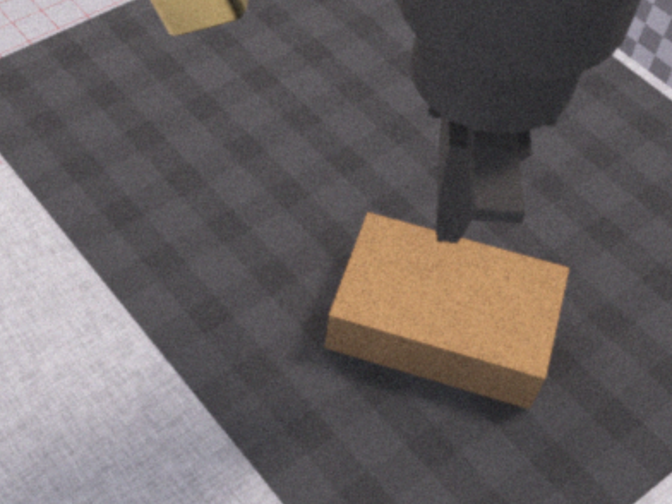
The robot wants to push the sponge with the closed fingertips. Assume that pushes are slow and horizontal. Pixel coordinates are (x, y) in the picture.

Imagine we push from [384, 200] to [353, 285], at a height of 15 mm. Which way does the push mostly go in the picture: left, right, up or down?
down

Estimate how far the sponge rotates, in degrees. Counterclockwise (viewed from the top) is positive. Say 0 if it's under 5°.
28
